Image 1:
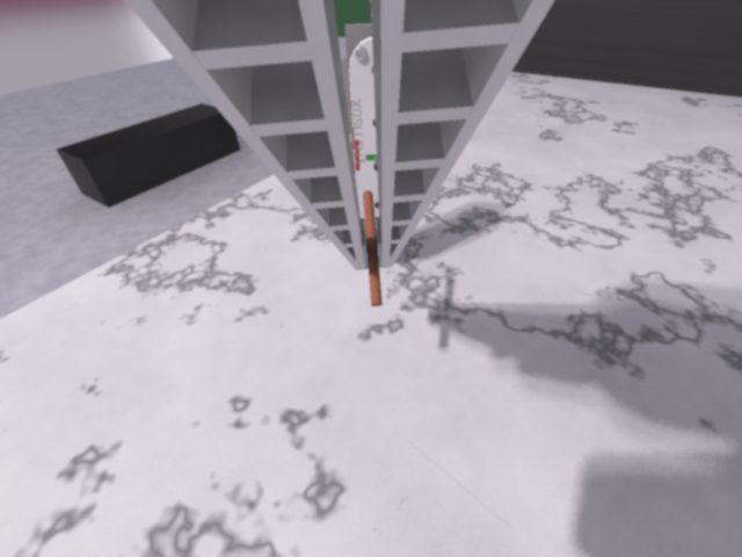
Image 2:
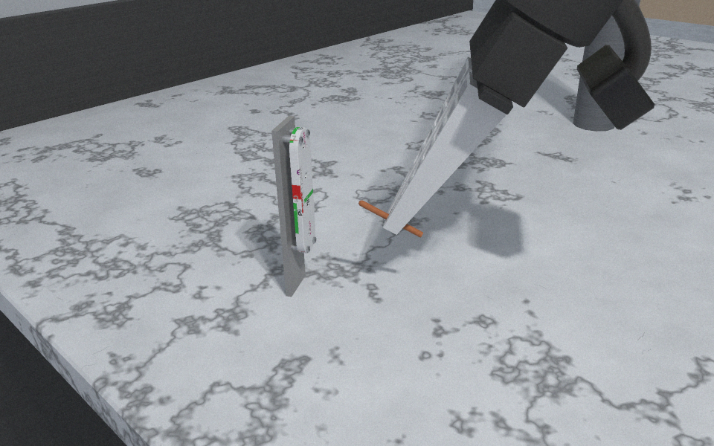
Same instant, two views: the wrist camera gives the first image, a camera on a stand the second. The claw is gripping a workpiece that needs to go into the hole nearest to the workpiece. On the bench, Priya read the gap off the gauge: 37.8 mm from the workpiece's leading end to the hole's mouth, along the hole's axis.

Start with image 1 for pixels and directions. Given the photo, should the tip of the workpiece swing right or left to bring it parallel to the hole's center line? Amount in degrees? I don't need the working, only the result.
Right, 15 degrees
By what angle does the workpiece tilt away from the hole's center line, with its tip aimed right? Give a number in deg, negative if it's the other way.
-15
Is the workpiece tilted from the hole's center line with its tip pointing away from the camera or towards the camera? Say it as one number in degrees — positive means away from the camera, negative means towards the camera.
-27
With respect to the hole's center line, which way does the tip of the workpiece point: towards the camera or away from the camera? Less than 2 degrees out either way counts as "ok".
Towards
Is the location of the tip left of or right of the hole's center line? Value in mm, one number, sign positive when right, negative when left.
-2.1
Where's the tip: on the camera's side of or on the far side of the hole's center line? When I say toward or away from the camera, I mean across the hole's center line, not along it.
Camera's side
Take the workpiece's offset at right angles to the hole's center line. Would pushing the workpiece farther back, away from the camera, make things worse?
No
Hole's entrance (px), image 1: (377, 167)
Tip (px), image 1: (367, 191)
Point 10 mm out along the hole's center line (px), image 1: (375, 176)
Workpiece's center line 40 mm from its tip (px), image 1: (374, 280)
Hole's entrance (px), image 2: (307, 204)
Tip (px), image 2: (358, 201)
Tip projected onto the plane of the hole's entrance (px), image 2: (306, 196)
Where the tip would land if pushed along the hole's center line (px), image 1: (376, 154)
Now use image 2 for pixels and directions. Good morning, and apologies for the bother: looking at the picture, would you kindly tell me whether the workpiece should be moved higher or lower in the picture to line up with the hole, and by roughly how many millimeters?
Lower, by 5.4 mm
